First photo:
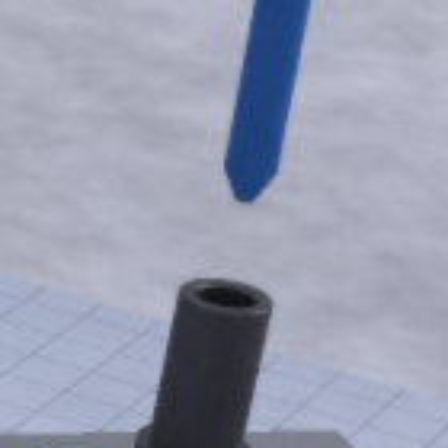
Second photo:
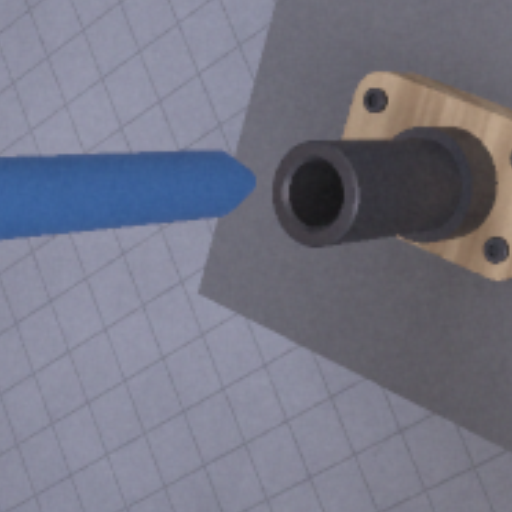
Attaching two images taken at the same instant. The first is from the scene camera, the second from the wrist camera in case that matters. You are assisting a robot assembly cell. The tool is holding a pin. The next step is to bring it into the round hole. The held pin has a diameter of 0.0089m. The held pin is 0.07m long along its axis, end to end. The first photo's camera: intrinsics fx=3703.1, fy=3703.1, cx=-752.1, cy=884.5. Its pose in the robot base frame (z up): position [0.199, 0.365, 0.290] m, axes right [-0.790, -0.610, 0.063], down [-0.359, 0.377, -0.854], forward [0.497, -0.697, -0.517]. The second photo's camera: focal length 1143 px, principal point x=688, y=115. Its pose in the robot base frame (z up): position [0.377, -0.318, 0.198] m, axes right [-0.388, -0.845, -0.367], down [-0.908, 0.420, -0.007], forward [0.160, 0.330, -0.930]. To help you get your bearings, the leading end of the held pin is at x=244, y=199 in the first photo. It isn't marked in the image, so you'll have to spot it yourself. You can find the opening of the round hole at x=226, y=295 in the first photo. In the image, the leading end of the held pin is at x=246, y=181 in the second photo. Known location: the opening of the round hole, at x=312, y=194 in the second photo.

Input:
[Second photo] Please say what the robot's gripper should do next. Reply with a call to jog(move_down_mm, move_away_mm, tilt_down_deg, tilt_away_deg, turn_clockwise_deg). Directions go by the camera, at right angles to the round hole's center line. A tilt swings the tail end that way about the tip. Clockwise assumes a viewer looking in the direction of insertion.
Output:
jog(2.5, 2.4, 0, -2, 0)
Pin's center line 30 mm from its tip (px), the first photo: x=277, y=26
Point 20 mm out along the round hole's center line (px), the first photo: x=250, y=182
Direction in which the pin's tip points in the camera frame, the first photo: [-0.04, 0.84, 0.53]
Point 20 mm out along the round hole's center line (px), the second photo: x=210, y=202
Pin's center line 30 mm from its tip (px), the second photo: x=42, y=195
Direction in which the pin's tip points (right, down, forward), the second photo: [0.40, 0.00, 0.92]
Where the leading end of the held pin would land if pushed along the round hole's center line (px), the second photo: x=324, y=176
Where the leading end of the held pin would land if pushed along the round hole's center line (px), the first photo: x=225, y=287
